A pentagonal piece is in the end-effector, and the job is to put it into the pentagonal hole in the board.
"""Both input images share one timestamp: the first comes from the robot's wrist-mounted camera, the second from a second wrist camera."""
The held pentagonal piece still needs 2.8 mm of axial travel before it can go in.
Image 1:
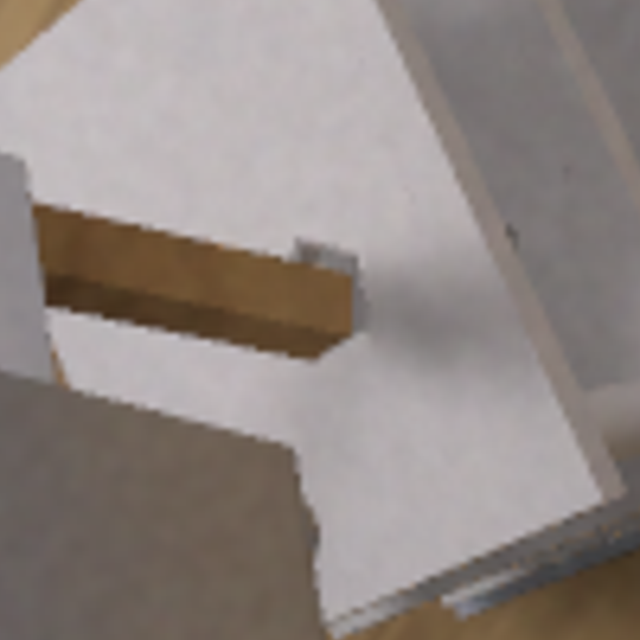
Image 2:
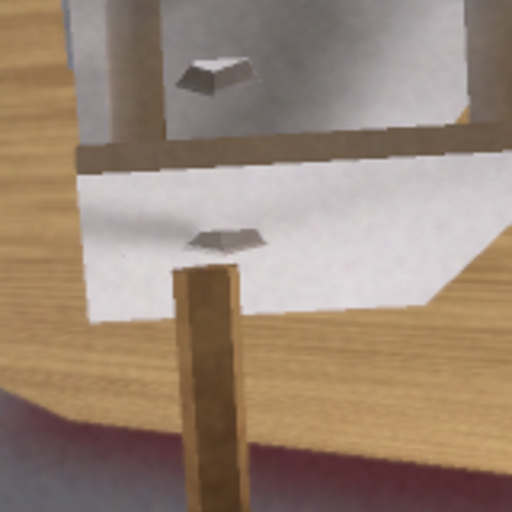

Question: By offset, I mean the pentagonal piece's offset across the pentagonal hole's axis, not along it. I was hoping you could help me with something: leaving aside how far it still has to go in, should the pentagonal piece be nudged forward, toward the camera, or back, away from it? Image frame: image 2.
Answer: back
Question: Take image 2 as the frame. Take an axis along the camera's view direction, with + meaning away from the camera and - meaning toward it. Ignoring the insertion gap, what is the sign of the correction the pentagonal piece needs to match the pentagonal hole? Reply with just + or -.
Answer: +
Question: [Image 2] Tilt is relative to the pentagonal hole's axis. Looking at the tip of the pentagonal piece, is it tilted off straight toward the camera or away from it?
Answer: Toward
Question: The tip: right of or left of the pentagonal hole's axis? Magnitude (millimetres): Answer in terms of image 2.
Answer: Left, 2 mm
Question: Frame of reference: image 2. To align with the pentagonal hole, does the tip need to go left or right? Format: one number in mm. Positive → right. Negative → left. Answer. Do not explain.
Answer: 2
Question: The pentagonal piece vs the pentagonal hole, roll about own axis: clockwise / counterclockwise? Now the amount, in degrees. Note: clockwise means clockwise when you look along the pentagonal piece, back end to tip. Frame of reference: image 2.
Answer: Counterclockwise, 2°
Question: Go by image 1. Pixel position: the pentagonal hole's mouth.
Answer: [323, 297]
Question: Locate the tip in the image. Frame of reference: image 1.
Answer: [327, 311]
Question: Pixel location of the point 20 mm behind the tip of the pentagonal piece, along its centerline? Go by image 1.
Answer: [78, 257]
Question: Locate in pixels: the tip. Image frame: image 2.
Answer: [205, 266]
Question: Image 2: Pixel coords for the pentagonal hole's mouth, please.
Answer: [226, 242]
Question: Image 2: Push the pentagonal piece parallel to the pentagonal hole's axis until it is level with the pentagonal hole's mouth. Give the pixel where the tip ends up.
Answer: [204, 238]
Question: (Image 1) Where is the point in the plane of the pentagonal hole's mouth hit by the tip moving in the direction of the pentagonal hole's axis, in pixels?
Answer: [355, 306]
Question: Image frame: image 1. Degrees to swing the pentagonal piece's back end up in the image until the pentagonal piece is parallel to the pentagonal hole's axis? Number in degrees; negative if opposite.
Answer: -18
